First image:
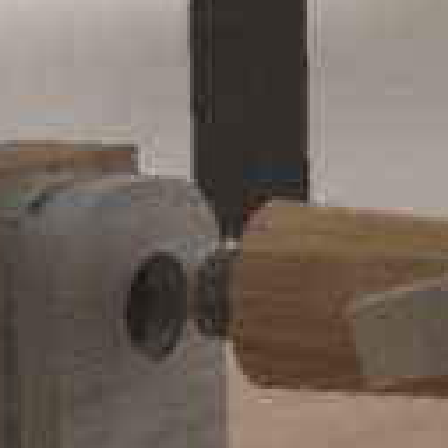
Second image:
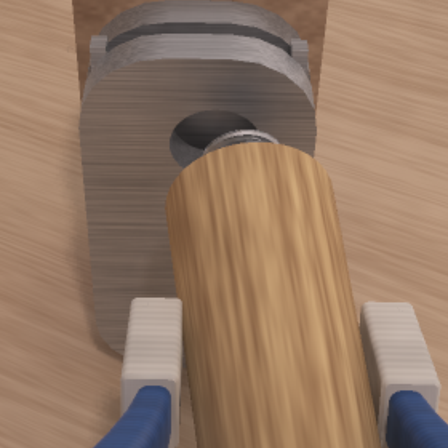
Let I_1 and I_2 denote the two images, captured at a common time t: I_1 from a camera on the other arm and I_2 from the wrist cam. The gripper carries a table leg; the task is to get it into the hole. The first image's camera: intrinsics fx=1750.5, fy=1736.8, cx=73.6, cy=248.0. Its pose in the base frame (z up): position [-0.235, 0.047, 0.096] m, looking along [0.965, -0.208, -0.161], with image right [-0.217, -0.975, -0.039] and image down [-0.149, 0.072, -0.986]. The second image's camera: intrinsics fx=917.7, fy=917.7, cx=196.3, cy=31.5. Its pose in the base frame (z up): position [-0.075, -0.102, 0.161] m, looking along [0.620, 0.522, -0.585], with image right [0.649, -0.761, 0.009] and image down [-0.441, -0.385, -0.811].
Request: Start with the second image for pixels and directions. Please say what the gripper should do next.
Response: Tilt the table leg's rear end 5° to the left, pivoting on its tip. Shift the table leg 5 mm to the left and 2 mm away from the viewer. Then slide it straight in.
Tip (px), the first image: [209, 288]
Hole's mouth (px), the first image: [158, 306]
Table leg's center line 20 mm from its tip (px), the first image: [327, 298]
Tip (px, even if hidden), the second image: [242, 159]
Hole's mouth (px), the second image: [215, 144]
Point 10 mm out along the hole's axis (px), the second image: [215, 182]
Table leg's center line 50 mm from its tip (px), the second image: [283, 414]
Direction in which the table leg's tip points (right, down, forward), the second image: [-0.07, -0.59, 0.80]
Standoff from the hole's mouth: 6 mm
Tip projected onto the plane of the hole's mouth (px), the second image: [241, 135]
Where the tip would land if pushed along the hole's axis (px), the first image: [175, 285]
